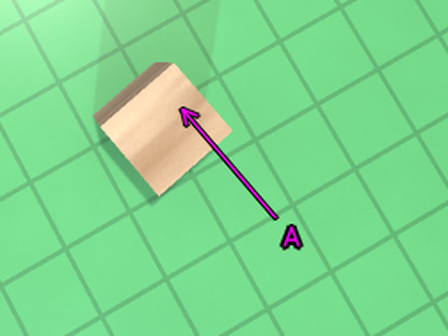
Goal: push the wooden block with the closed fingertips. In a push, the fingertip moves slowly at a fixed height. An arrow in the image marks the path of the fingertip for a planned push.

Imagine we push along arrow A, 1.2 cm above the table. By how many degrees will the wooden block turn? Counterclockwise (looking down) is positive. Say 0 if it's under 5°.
42
